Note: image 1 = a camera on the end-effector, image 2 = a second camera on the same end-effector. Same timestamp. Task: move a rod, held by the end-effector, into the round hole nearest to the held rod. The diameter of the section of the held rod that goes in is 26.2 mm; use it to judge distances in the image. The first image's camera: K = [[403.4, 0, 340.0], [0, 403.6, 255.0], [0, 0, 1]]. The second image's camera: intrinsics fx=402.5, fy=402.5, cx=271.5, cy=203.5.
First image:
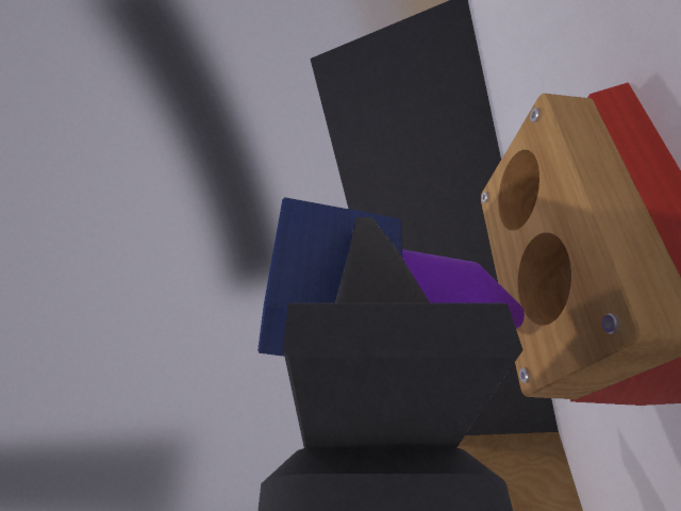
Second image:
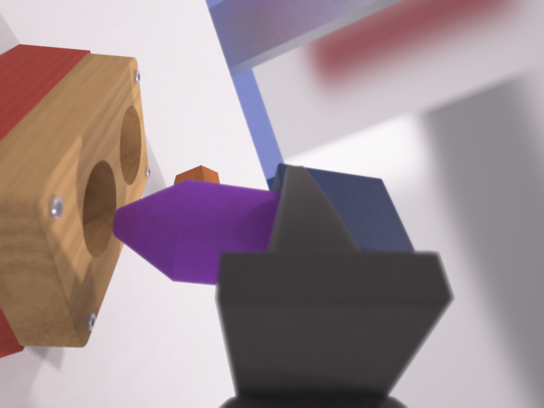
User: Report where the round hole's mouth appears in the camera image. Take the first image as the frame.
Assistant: (541, 278)

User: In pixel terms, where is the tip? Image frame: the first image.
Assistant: (516, 316)

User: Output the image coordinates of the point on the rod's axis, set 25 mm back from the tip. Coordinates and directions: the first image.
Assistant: (433, 303)

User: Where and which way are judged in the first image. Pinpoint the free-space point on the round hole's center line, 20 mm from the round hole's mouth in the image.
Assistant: (474, 273)

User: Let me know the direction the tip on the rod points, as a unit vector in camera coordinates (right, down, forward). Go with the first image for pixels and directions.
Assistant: [0.98, 0.16, 0.15]

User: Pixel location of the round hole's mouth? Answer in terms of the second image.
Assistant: (101, 209)

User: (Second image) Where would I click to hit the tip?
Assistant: (116, 222)

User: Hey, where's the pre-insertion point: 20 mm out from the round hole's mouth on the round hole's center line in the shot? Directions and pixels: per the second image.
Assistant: (175, 213)

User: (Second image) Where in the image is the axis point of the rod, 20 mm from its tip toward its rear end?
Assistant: (197, 231)

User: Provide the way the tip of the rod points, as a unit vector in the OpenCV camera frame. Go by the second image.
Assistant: [-0.98, -0.13, -0.18]

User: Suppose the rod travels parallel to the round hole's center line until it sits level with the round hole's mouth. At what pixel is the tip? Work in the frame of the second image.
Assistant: (85, 220)

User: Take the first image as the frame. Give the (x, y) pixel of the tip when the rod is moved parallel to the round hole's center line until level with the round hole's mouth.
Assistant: (541, 317)

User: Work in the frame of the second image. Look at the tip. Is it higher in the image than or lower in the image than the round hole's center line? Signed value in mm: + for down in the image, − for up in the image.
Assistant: 3

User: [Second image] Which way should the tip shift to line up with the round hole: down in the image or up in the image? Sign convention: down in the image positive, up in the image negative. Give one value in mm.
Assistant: -3

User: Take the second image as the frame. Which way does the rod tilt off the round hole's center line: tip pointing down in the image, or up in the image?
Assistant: Up

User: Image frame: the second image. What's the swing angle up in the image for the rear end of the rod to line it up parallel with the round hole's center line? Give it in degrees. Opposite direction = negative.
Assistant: 4

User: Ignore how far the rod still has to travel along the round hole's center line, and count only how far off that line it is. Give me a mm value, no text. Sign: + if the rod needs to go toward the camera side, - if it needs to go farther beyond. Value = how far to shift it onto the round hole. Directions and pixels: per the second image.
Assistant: -11

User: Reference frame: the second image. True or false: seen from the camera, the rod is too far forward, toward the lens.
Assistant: True
